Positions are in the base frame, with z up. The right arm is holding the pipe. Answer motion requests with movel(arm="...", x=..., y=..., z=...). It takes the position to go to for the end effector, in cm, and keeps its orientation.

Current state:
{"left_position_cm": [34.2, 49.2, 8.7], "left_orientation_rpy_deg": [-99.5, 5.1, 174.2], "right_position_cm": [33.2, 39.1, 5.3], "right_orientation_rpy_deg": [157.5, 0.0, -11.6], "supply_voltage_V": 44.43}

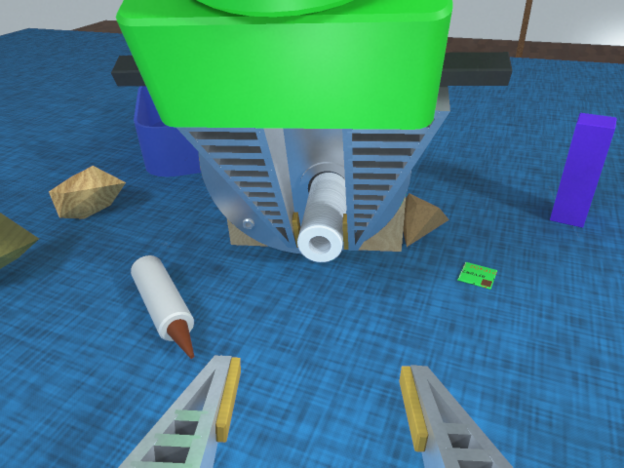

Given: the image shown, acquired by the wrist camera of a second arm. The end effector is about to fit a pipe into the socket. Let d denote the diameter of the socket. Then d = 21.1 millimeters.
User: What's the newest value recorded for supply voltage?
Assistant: 44.43 V
